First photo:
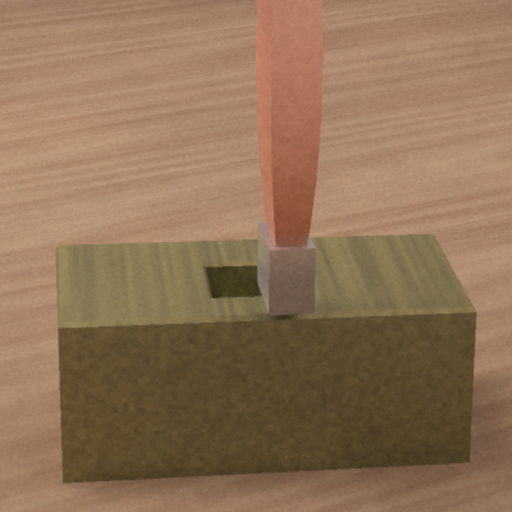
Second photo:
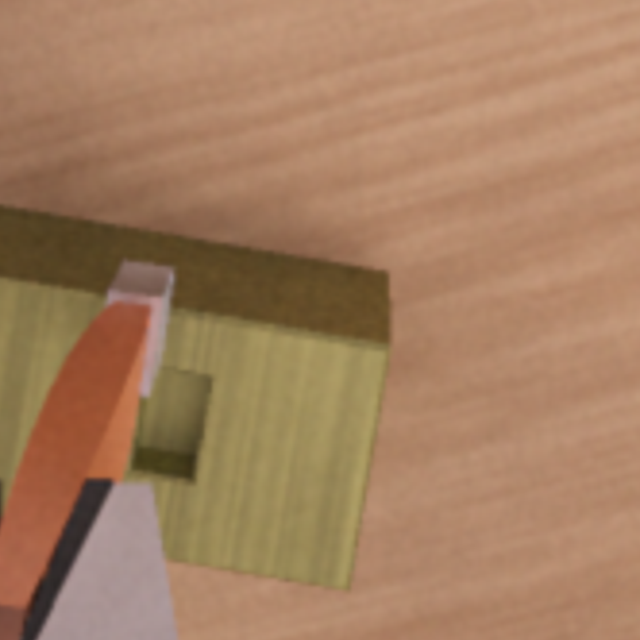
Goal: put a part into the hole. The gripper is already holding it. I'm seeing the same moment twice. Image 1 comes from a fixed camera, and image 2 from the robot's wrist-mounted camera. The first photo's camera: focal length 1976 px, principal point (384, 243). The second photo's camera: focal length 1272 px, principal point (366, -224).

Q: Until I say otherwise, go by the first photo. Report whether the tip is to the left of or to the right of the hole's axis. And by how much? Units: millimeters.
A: 6.0 mm right
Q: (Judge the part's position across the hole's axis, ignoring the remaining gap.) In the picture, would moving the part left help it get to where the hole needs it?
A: Yes
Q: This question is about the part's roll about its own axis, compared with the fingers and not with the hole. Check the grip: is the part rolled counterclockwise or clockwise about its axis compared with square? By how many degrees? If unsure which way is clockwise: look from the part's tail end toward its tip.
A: 8 deg clockwise
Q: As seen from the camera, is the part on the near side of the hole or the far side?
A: near
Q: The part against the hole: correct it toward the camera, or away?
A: away
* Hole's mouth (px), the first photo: (236, 279)
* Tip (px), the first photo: (285, 299)
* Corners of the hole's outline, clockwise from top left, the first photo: (205, 264), (258, 262), (268, 294), (212, 296)
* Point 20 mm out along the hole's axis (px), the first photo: (236, 126)
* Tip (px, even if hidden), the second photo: (143, 308)
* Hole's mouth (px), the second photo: (169, 425)
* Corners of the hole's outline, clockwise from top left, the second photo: (147, 368), (209, 378), (191, 482), (129, 471)
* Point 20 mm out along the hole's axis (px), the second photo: (135, 536)
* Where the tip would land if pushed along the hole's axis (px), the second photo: (147, 300)
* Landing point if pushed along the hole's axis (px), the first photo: (285, 316)
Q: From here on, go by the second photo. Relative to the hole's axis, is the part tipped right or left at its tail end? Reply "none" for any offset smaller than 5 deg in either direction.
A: none
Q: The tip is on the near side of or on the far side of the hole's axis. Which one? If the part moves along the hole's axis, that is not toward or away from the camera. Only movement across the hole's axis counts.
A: Near side
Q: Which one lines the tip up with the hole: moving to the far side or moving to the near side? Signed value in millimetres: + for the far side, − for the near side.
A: 11.8
